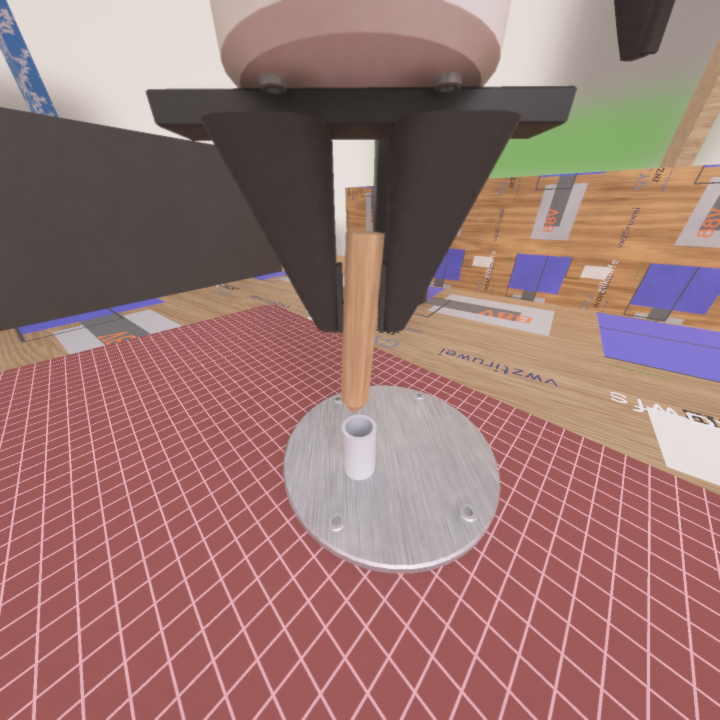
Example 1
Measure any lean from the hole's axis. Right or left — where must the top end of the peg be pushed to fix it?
It must be pushed to the left.

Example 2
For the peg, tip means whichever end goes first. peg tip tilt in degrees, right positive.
-4

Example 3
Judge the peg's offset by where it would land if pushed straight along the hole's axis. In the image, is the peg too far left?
Yes

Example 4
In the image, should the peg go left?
No
